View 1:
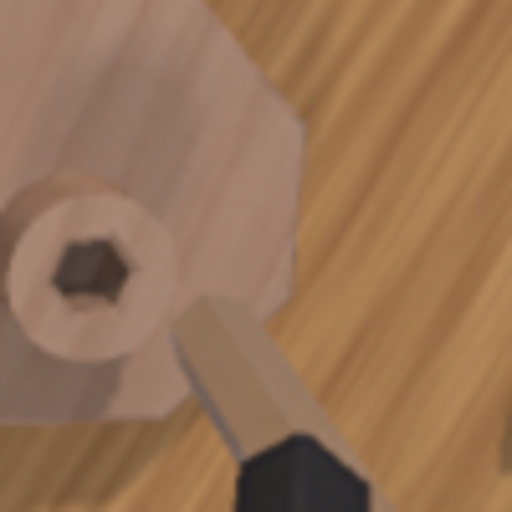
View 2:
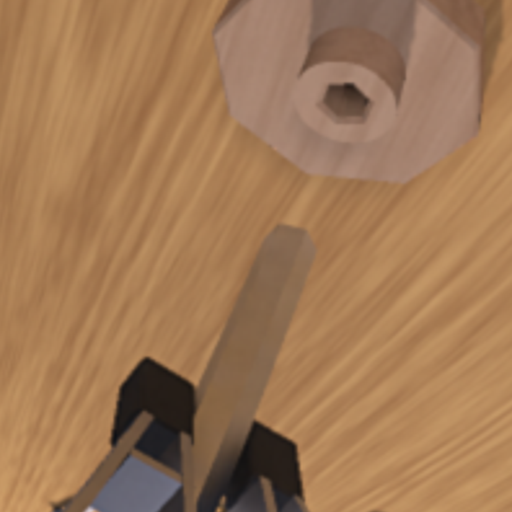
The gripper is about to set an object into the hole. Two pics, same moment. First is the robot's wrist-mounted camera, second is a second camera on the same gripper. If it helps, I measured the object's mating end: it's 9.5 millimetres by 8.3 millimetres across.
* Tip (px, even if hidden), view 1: [210, 330]
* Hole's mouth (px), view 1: [94, 279]
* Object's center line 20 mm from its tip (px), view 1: [274, 429]
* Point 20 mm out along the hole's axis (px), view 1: [144, 331]
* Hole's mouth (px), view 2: [344, 103]
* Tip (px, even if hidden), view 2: [291, 242]
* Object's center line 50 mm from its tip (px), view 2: [196, 468]
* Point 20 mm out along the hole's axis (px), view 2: [321, 174]
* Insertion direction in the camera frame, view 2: [0.32, -0.64, 0.70]
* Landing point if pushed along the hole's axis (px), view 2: [333, 119]
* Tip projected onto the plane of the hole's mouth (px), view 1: [117, 244]

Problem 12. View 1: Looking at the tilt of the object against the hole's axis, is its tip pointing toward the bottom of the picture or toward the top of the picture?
Up

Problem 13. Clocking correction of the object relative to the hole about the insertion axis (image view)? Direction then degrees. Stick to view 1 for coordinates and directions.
CCW 18 deg

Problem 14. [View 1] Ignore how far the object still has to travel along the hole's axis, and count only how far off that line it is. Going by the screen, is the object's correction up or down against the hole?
The correction is down on the screen.

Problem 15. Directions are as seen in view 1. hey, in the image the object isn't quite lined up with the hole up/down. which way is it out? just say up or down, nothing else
up

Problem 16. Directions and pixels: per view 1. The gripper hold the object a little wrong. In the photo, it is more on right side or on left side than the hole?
Right side

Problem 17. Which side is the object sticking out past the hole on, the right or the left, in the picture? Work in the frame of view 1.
right

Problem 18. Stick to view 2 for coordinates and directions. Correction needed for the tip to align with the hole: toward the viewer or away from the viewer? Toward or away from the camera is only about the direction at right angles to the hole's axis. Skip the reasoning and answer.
Toward

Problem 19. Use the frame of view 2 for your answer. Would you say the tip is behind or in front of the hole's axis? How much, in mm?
Behind, 5 mm
